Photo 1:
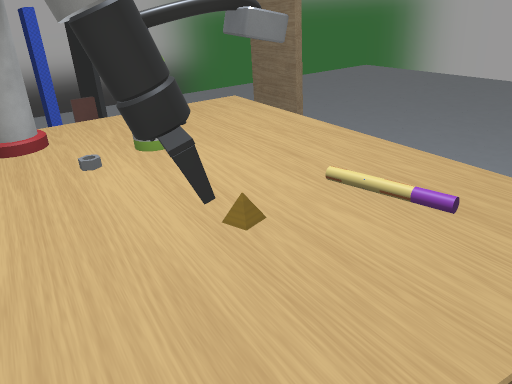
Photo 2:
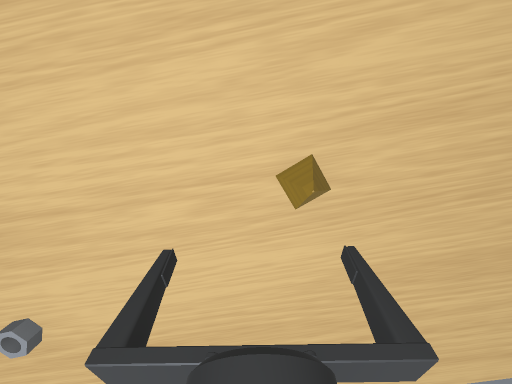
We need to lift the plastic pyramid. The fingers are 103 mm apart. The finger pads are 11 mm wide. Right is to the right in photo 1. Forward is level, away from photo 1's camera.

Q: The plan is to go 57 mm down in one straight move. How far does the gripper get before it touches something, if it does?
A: About 35 mm
